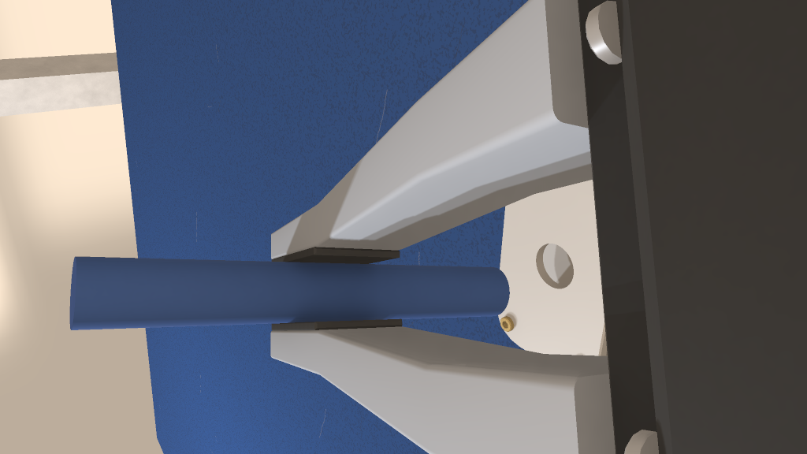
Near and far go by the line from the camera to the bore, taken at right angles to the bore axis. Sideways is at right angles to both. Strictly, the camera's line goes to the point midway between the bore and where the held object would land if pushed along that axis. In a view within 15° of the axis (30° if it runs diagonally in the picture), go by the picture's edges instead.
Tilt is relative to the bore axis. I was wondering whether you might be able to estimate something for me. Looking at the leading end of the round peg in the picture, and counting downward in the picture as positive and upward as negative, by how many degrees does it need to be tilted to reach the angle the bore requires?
-17°
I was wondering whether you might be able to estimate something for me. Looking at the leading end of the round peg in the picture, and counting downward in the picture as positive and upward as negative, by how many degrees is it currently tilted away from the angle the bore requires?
+17°
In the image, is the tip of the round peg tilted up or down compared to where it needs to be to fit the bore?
down
